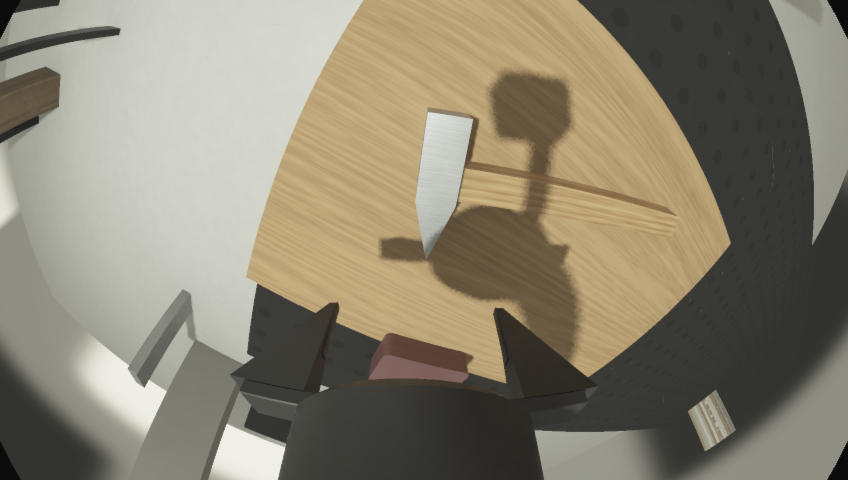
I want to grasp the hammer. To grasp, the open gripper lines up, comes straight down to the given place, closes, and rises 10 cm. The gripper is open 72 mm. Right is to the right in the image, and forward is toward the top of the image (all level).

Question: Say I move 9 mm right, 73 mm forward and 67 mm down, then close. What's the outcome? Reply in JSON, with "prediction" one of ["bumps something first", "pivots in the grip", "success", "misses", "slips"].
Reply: {"prediction": "success"}

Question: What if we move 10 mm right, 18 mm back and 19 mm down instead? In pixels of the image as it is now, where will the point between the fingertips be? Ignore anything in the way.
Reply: (435, 306)

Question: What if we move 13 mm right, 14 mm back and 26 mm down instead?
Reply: (441, 293)
